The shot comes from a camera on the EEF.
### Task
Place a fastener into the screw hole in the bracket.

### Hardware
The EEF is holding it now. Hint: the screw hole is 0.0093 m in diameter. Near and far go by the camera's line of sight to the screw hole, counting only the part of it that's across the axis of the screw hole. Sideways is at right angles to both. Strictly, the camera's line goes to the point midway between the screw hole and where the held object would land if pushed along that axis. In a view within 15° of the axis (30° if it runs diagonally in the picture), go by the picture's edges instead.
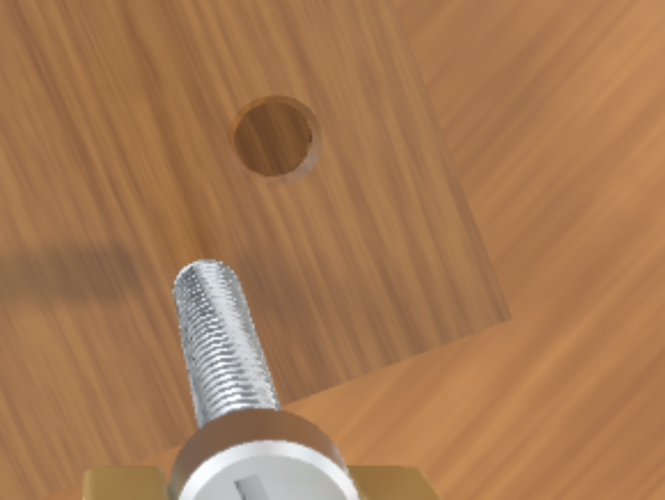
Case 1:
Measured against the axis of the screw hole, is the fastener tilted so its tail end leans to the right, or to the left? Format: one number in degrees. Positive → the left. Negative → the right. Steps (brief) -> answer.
Leading end at (206, 289)
30 mm back along its center line: (235, 401)
If it were straight, that would be at (242, 403)
The difference has a component of 5.9 px to the left
At about 10.38 px/mm, that's 5.9 / 10.38 = 0.6 mm
Its tail end leans asin(0.6 / 30) = 1° that way, so its leading end points to the right
Final answer: 1
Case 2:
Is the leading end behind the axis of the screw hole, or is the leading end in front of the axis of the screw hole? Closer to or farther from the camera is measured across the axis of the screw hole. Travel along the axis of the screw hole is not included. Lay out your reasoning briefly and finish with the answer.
Leading end at (206, 289), screw hole at (274, 141)
Gap along the axis ≈ 7.1 mm
Pushed straight in, it lands at (199, 267)
Its miss has a component of 86.5 px away from the viewer
Scale that way ≈ 7.89 px/mm
Offset = 86.5 / 7.89 = 11.0 mm
Final answer: Behind
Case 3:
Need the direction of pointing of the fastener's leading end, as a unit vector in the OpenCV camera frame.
[0.05, -0.24, 0.97]
